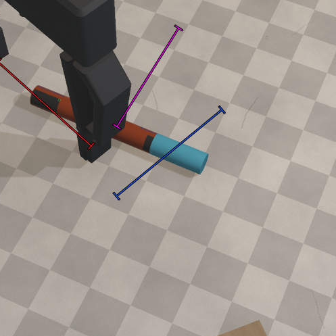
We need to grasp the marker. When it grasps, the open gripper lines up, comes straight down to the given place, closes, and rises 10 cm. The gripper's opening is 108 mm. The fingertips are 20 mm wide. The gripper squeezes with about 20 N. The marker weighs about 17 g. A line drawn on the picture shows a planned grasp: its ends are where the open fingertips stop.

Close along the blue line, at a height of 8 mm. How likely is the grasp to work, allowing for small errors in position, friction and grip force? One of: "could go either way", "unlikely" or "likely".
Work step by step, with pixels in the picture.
Open fingertips: (116, 196) and (221, 109)
Way in: clear.
The fingers overlap it by 9 mm from their tips.
Width at the pads: 24 mm
Once gripped, the pads press on it head-on.
Weight: about 17 g
Center of mass: (118, 128), 43 mm horizontally from the middle of where it's gripped
The pads can hold that.
Answer: likely
